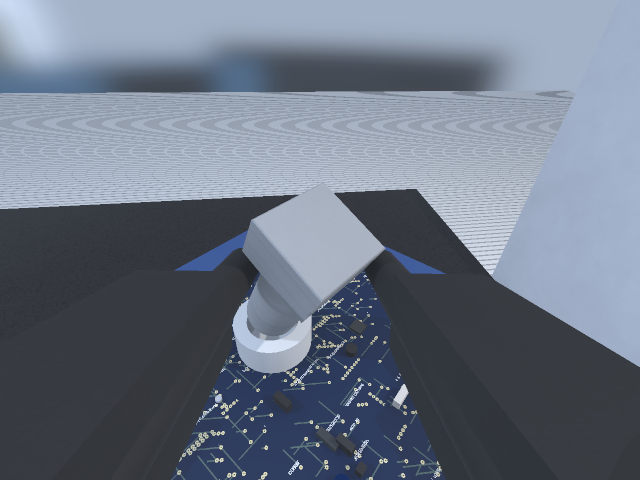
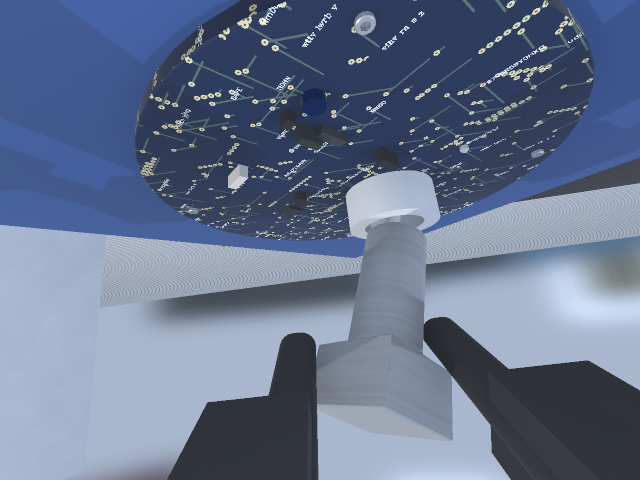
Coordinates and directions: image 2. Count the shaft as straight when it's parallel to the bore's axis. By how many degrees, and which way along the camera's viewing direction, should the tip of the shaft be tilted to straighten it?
25° toward the camera

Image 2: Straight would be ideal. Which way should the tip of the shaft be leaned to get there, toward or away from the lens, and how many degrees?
Toward the lens, 25°

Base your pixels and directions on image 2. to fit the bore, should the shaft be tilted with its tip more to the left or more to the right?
left
